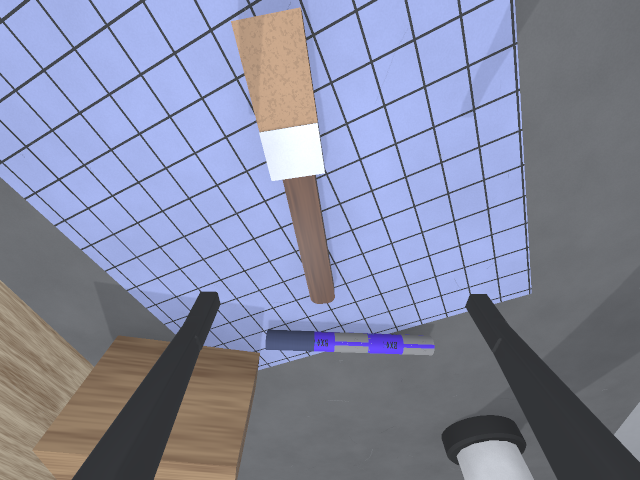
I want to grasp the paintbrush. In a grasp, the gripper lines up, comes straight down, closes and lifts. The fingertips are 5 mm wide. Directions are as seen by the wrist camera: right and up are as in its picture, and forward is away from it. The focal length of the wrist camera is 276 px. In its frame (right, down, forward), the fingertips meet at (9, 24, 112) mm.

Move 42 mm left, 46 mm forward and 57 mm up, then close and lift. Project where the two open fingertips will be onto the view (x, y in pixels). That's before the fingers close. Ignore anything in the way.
(176, 181) and (351, 183)

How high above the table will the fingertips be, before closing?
9 mm

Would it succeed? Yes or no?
Yes

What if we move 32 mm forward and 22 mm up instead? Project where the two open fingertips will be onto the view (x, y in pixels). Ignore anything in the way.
(242, 243) and (433, 245)

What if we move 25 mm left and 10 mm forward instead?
(169, 293) and (397, 295)

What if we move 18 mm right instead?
(263, 297) and (510, 300)

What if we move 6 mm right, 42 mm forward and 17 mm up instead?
(257, 252) and (437, 254)
